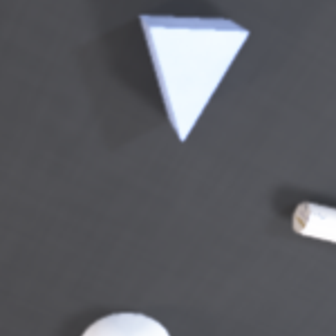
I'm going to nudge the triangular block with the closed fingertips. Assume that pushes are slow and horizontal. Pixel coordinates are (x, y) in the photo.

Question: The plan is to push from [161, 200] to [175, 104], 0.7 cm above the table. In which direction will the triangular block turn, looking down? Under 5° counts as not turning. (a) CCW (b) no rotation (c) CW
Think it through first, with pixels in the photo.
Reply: In the photo, it goes mostly up.
The center of mass is at [186, 61]. Projected to the push's height, it's at [182, 57].
The push's line passes through the center of mass.
Pushing up, through the center of mass, slides it with almost no turn.
Answer: b
